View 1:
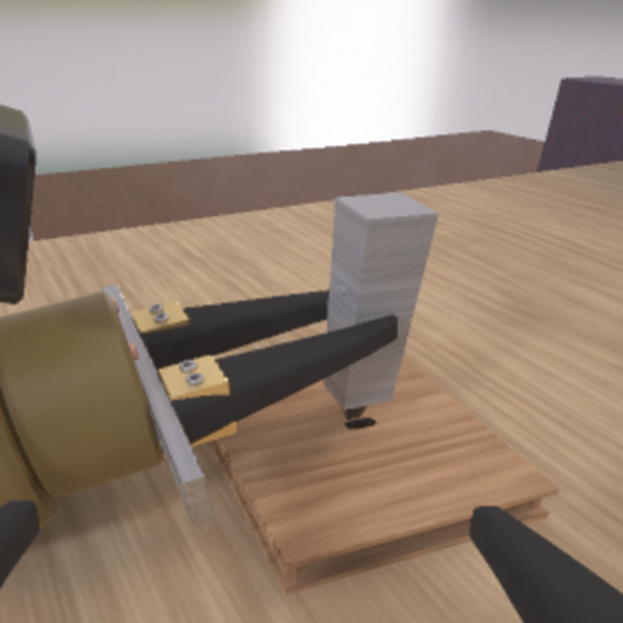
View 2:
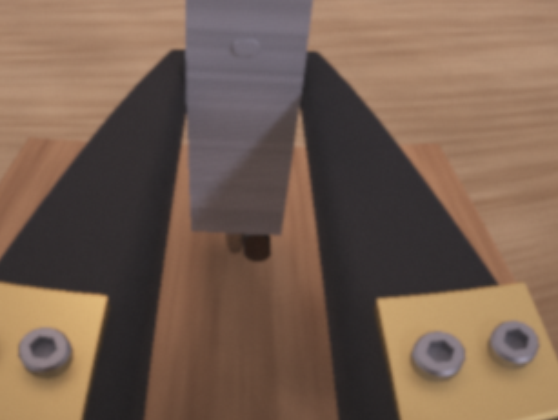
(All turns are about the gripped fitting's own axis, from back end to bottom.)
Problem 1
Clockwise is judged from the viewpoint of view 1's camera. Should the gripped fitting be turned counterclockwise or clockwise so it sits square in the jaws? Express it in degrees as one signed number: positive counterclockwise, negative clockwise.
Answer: 0
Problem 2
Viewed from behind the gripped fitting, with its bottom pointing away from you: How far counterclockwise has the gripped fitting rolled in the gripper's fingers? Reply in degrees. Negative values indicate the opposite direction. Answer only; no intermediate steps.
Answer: 0
